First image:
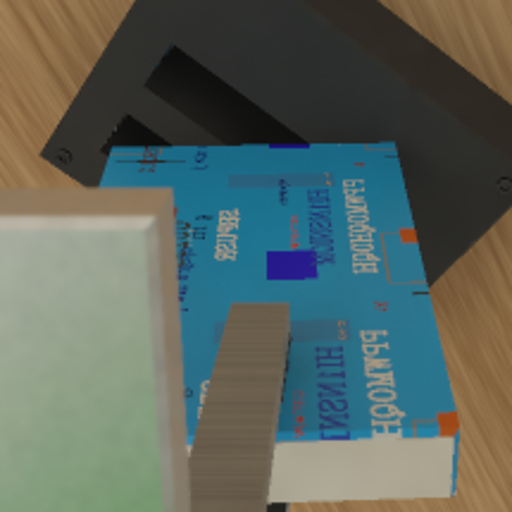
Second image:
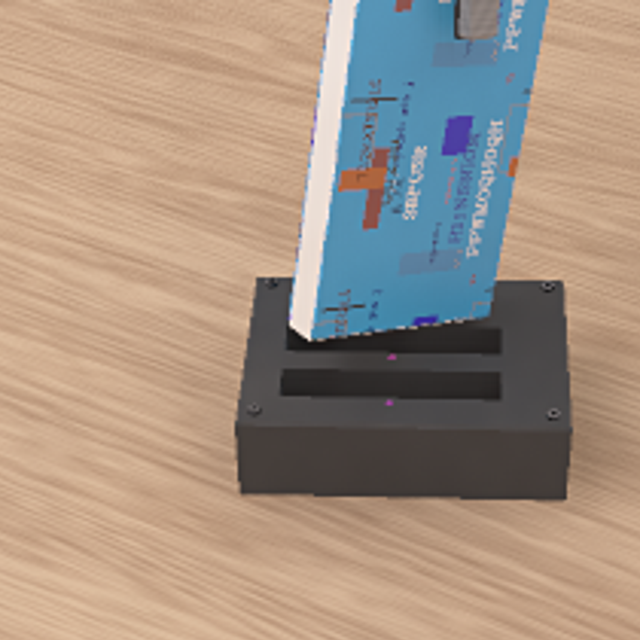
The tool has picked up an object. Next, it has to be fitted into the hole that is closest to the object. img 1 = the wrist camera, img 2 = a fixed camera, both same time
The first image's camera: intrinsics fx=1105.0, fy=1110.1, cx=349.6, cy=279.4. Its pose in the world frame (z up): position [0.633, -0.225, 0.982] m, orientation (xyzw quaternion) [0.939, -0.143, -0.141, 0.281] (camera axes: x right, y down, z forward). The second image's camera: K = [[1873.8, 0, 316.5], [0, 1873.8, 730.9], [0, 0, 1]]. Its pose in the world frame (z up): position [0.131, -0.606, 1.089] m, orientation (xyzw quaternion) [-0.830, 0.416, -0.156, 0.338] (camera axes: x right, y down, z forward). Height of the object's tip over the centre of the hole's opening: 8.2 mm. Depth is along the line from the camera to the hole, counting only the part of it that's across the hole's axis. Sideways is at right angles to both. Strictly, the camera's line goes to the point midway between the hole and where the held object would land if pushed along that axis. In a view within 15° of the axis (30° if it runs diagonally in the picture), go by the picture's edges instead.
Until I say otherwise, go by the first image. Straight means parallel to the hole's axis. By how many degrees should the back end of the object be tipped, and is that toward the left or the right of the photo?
10°, toward the left.

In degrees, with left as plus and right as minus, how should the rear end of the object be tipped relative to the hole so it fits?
+10°

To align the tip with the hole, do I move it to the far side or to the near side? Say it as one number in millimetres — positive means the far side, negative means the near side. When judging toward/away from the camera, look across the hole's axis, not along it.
-2.3

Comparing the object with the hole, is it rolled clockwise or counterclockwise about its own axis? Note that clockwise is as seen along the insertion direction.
counterclockwise

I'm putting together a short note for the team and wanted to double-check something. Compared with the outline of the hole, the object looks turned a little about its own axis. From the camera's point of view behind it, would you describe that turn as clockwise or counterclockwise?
Counterclockwise

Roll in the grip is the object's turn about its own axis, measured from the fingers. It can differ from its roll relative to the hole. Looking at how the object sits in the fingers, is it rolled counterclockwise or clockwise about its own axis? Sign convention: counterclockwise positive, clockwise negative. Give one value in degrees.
0

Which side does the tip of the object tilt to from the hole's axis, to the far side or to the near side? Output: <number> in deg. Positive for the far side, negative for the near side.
11

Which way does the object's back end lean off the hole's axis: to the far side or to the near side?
near side
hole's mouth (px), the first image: (272,147)
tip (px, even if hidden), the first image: (255,169)
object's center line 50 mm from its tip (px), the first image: (250,274)
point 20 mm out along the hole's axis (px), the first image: (251,189)
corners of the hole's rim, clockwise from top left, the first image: (171,42), (398,208), (364,244), (143,85)
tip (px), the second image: (390,321)
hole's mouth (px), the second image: (392,339)
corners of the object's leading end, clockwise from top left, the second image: (291,325), (463,303), (484,317), (311,340)
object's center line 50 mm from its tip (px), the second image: (416,159)
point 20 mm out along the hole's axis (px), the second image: (393,283)
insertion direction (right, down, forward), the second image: [0.02, 0.69, 0.72]
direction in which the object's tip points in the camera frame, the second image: [-0.13, 0.82, 0.56]
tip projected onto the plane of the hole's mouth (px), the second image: (389,344)
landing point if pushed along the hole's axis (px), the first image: (263,152)

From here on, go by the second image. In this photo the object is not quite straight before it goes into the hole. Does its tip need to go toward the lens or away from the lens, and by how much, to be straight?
Away from the lens, 12°
